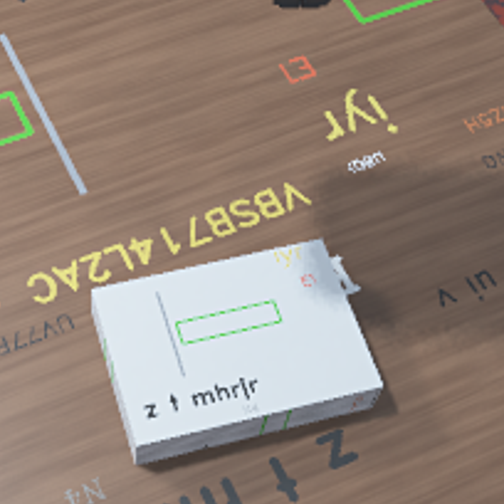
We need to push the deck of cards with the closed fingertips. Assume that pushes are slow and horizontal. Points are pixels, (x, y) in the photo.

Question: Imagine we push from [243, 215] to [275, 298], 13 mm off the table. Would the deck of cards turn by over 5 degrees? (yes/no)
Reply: yes
